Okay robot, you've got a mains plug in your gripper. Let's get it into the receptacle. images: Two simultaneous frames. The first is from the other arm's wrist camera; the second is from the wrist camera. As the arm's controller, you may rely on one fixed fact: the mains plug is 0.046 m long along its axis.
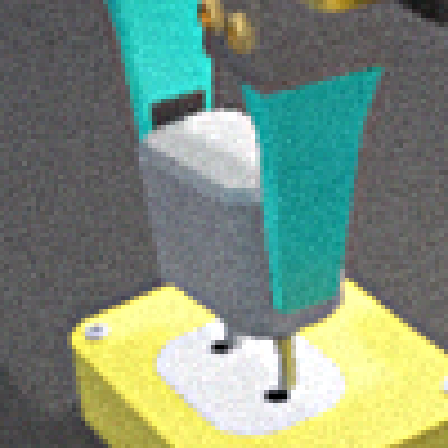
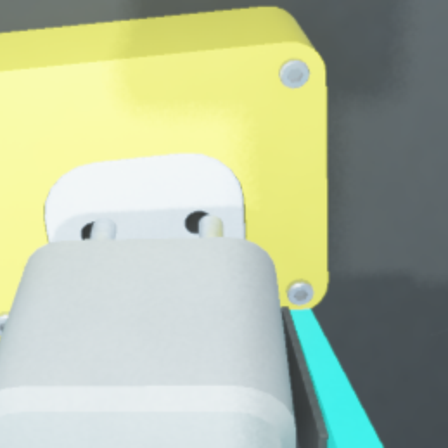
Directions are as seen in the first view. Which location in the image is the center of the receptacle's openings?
[248, 370]
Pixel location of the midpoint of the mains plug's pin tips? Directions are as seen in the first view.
[262, 364]
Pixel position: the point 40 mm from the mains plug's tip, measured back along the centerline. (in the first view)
[234, 177]
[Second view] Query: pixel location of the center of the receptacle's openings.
[146, 228]
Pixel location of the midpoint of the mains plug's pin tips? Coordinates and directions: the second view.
[158, 224]
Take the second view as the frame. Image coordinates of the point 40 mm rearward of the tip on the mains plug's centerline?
[137, 423]
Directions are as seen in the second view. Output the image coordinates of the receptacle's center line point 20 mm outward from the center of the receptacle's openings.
[151, 305]
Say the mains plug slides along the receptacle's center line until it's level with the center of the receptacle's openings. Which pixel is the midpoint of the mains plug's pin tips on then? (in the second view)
[157, 218]
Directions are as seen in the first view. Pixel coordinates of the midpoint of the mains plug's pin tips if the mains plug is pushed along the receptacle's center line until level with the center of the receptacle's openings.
[263, 372]
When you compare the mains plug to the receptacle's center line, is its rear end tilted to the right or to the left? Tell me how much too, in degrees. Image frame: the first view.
Left, 5°
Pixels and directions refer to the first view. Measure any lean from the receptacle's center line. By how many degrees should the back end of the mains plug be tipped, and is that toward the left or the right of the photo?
5°, toward the right.
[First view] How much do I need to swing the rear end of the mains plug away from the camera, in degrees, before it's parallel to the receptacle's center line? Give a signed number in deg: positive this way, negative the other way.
-5
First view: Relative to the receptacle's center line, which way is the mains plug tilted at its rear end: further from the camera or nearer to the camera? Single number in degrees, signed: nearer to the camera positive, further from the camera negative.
-5
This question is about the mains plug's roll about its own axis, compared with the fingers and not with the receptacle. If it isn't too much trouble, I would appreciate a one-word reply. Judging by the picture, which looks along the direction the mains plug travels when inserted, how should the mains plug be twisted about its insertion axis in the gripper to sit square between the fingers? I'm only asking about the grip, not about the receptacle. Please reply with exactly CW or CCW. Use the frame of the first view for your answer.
CW
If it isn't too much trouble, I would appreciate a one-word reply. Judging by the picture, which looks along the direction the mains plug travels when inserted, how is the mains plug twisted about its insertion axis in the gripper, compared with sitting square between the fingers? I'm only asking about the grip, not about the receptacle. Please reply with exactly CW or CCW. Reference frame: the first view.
CCW
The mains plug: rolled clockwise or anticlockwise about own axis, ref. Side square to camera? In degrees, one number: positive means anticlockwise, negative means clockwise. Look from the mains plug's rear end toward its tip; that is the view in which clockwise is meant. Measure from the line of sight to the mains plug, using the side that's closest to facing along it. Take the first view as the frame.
+28
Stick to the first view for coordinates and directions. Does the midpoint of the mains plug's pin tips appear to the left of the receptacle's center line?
No
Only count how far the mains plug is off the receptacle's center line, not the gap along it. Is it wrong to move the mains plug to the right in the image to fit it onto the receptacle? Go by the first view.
Yes
